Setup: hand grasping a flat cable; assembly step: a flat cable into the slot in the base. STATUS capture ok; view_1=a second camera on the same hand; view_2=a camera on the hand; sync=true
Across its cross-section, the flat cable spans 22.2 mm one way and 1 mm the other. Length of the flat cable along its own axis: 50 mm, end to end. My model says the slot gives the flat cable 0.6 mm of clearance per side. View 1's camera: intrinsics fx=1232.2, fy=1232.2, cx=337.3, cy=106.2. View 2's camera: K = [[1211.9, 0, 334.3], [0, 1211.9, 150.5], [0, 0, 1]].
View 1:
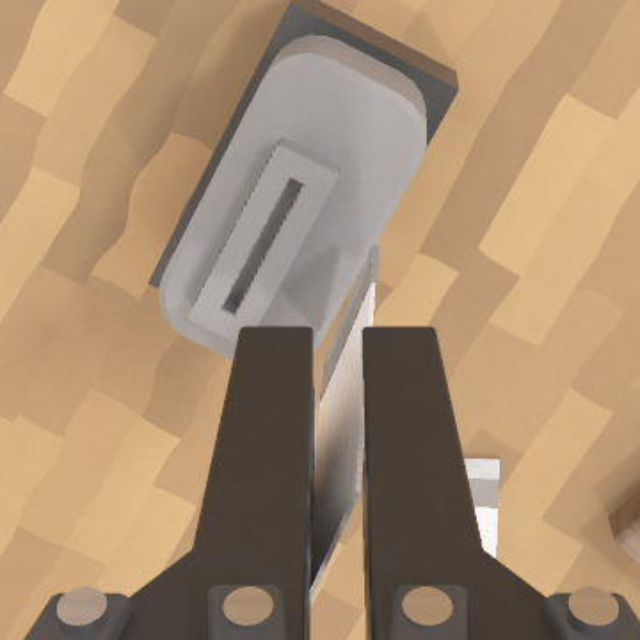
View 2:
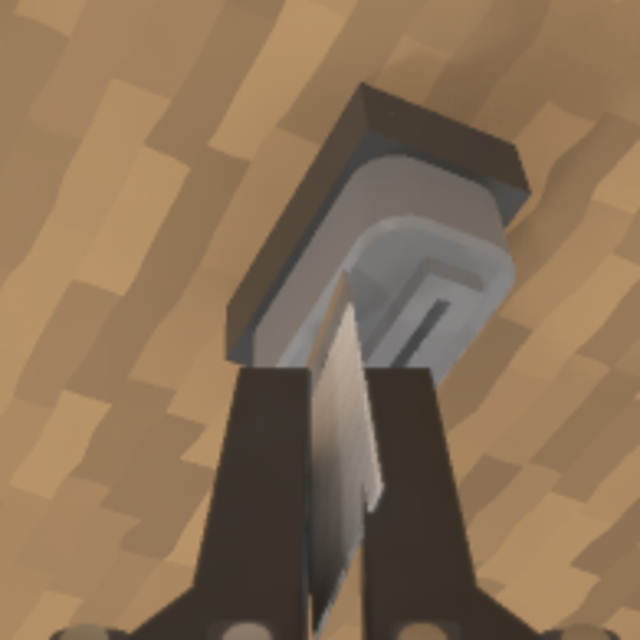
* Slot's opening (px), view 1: [261, 248]
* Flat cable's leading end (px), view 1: [351, 304]
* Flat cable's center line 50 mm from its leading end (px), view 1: [325, 561]
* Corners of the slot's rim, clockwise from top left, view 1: [290, 178], [303, 185], [234, 315], [221, 309]
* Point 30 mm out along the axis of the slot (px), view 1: [232, 329]
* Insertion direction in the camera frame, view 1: [0.06, -0.23, 0.97]
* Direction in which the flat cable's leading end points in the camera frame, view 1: [0.07, -0.43, 0.90]
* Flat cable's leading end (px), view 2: [321, 333]
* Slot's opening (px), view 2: [407, 353]
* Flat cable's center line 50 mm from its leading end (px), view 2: [346, 565]
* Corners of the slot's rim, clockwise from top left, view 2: [438, 299], [451, 304], [378, 404], [366, 400]
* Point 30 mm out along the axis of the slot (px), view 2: [432, 509]
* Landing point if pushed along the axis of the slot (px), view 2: [320, 321]
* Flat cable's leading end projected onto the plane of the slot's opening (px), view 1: [352, 297]
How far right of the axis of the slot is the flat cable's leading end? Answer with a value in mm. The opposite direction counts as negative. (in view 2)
-12.7
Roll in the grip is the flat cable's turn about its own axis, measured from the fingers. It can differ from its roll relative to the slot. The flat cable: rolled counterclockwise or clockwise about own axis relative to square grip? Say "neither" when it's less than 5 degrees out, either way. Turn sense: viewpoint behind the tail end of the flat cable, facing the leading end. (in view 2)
Clockwise
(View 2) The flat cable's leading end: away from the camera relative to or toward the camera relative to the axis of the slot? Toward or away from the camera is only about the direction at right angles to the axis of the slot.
Toward
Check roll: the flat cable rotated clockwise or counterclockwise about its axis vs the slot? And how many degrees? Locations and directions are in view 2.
Counterclockwise, 8 degrees
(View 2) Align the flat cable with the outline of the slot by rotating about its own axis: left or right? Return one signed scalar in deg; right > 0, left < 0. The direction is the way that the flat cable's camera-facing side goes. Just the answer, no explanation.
8
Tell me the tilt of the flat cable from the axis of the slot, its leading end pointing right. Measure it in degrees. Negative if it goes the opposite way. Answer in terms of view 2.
-2
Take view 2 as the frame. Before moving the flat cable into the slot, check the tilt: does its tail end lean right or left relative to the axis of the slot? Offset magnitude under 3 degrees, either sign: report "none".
none
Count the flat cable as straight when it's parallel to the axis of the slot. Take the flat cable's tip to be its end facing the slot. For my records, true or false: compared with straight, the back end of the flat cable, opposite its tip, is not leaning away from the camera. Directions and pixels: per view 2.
True
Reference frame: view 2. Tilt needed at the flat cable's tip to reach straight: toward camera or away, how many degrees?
Toward, 12°
